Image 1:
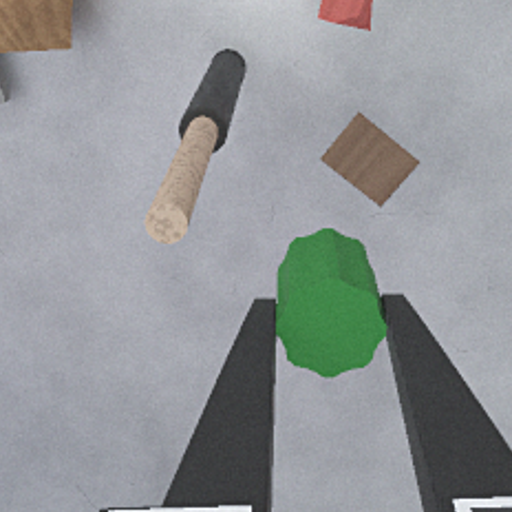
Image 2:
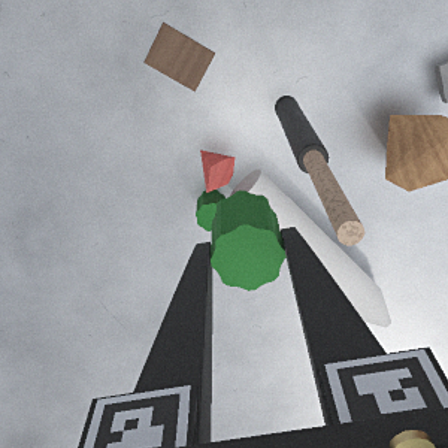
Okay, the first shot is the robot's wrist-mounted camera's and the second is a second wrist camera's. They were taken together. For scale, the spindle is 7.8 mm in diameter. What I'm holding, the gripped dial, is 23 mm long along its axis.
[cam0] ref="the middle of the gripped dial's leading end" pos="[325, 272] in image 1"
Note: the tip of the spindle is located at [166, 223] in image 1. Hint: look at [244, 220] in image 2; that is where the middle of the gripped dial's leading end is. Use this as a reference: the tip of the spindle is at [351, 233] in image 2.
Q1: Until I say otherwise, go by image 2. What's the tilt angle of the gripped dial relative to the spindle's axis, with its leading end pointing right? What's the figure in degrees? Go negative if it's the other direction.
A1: 0
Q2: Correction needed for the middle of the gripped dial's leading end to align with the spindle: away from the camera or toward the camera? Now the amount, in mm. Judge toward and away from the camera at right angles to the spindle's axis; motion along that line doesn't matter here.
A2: away, 14 mm
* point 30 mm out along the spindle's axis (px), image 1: [138, 294]
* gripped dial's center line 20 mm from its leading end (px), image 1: [330, 322]
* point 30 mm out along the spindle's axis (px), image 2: [379, 288]
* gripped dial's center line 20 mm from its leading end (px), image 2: [247, 253]
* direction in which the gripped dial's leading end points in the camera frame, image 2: [-0.01, -0.44, 0.90]
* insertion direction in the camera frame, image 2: [-0.01, -0.44, 0.90]
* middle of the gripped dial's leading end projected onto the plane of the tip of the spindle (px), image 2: [244, 218]
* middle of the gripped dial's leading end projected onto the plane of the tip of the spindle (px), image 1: [325, 270]
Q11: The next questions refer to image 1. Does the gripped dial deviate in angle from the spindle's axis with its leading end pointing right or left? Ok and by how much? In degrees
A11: 0°
